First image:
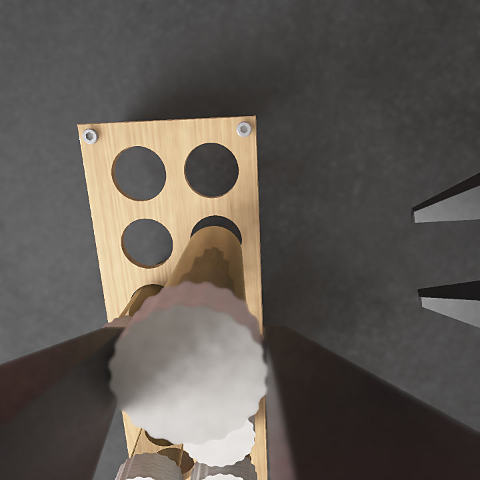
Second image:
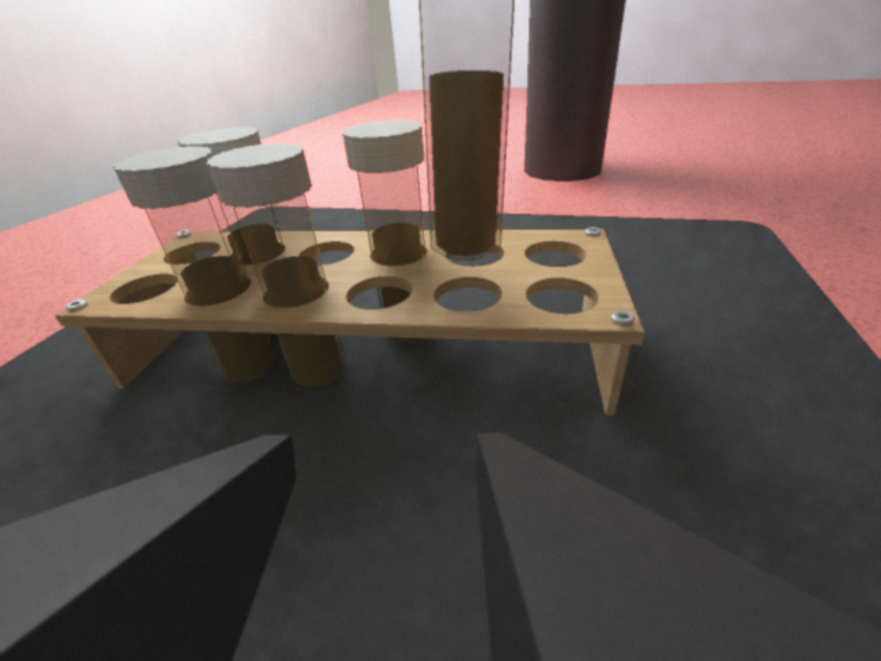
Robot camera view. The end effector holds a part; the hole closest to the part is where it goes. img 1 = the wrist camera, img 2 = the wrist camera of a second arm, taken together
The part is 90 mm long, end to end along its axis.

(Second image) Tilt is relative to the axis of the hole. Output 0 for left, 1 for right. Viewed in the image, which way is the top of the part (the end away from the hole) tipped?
1
